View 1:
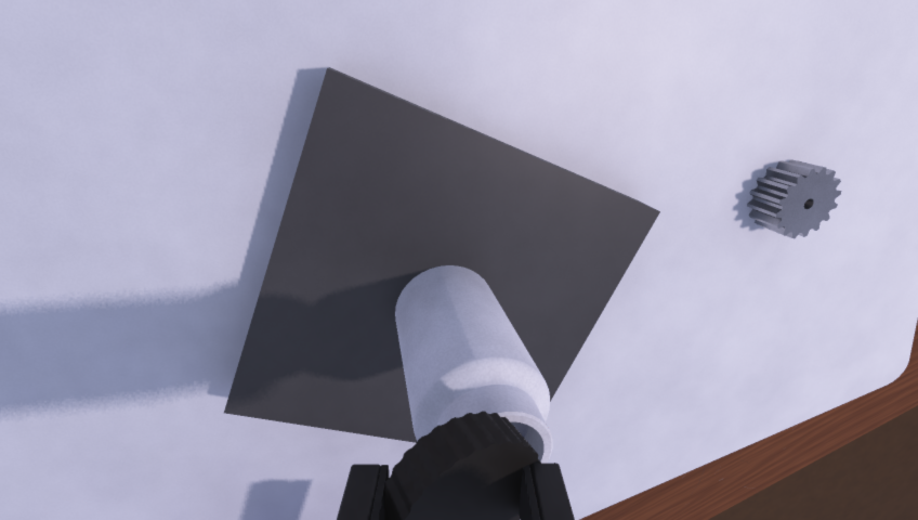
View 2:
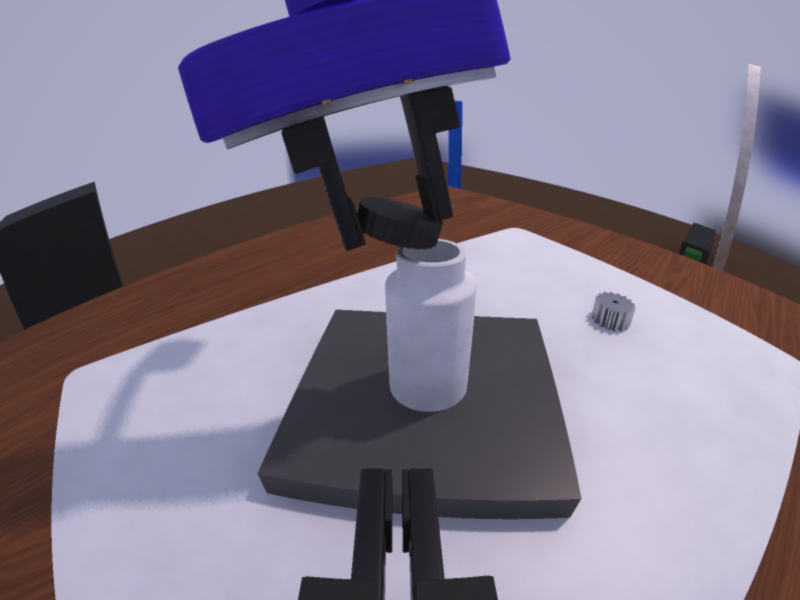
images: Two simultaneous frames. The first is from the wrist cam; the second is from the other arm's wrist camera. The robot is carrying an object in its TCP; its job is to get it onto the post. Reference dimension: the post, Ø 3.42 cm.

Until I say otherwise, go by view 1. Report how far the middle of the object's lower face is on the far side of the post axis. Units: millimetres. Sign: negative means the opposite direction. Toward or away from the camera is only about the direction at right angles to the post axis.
-11
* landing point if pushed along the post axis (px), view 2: (396, 249)
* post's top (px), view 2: (431, 250)
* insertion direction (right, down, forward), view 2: [0.02, 0.86, 0.50]
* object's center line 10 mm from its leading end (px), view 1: (472, 506)
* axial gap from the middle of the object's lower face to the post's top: 9 mm
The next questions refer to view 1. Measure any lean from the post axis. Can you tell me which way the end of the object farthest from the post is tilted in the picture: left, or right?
Right
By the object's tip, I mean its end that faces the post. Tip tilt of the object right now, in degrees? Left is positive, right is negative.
+15.8°
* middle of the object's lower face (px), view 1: (453, 475)
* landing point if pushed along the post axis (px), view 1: (447, 449)
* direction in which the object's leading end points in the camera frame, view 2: [-0.26, 0.86, 0.43]
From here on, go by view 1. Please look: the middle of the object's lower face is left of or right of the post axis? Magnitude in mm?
left, 14 mm
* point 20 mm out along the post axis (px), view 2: (431, 211)
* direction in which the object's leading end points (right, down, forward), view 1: [-0.48, -0.38, 0.79]
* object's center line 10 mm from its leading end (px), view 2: (401, 212)
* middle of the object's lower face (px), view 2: (396, 232)
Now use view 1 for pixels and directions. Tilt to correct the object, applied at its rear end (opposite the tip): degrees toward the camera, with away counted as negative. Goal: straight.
5.1°
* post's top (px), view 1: (499, 458)
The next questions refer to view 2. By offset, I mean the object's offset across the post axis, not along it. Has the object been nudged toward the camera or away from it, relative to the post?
Away from it
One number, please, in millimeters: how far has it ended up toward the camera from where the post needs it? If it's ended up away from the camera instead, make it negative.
-2 mm
